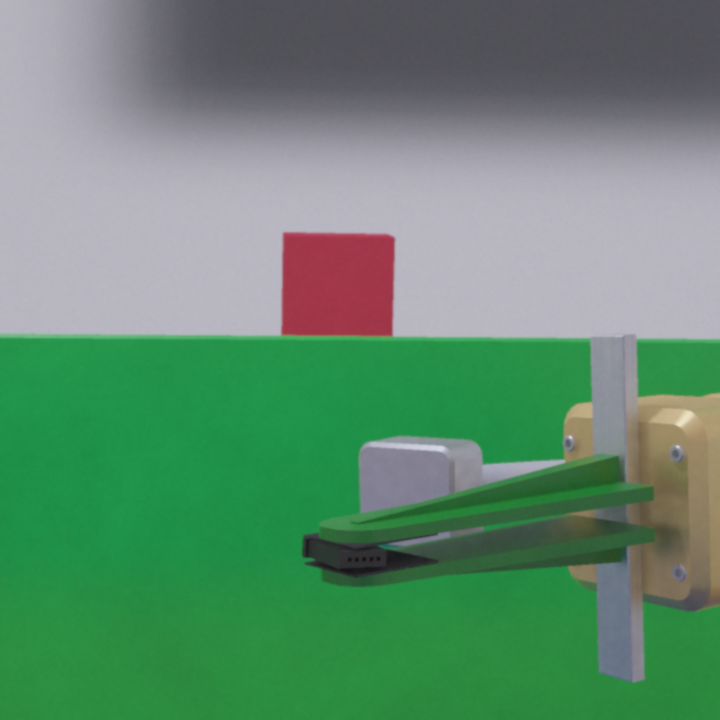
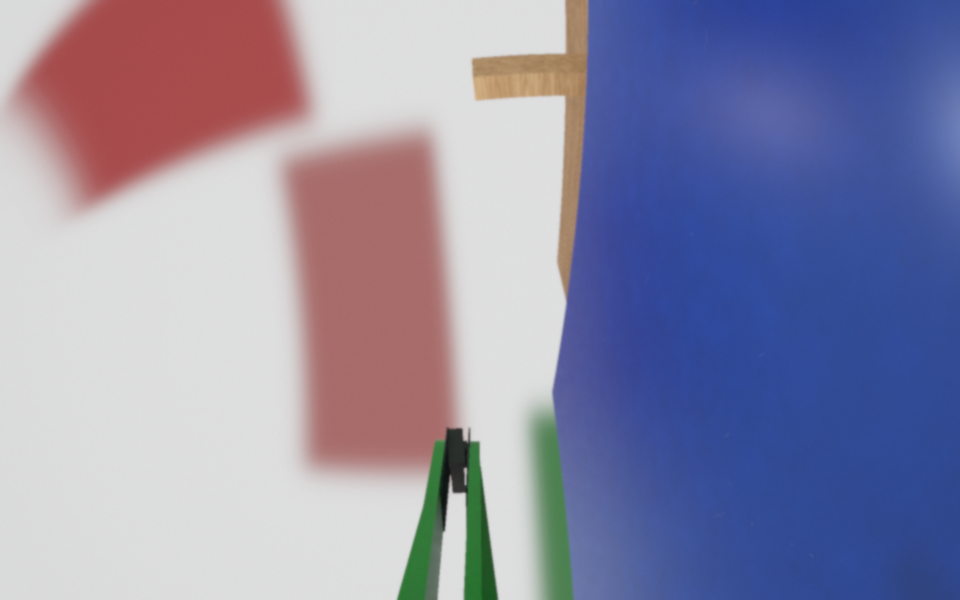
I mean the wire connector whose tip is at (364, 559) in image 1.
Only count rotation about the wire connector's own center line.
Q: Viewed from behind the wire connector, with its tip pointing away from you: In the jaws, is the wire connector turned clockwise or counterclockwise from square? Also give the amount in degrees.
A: Counterclockwise, 5°
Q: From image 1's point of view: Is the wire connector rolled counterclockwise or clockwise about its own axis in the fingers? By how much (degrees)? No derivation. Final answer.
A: Clockwise, 5°
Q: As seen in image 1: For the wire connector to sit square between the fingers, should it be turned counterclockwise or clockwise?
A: Counterclockwise
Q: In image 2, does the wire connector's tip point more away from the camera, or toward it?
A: Away
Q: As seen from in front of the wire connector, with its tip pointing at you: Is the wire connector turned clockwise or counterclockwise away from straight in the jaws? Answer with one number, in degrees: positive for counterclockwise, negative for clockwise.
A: -5
